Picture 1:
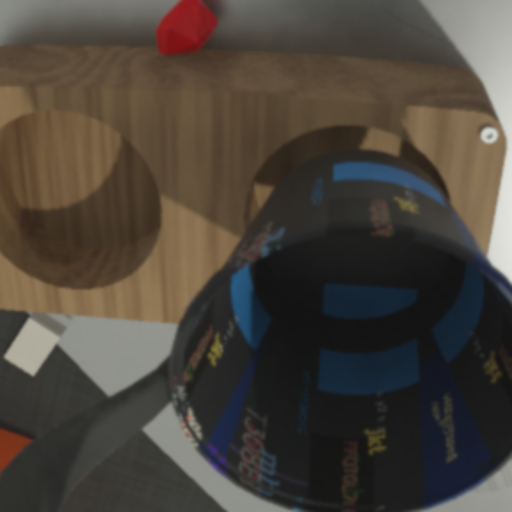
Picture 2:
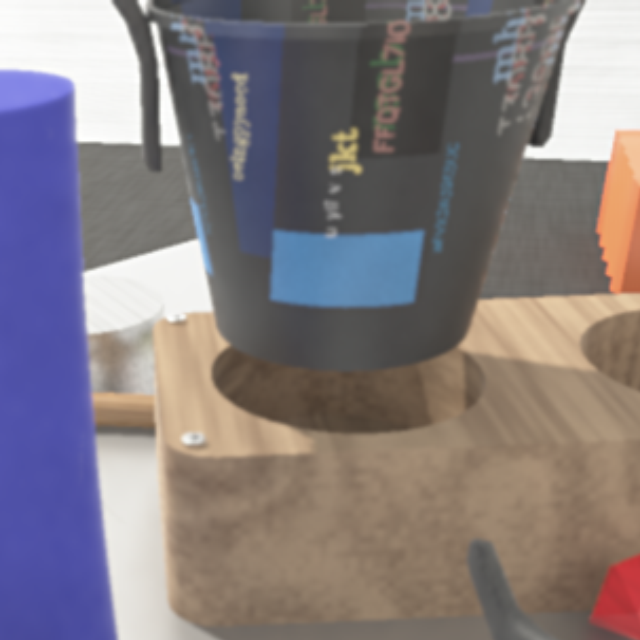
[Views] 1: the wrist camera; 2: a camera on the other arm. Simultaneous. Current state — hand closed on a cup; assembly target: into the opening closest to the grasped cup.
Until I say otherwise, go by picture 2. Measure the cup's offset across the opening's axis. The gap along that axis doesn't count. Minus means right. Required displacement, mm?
-2 mm
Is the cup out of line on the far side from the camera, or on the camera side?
On the camera side, 2 mm.
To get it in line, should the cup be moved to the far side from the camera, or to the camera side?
To the far side from the camera, 2 mm.
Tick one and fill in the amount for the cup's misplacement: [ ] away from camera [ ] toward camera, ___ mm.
Toward camera, 2 mm
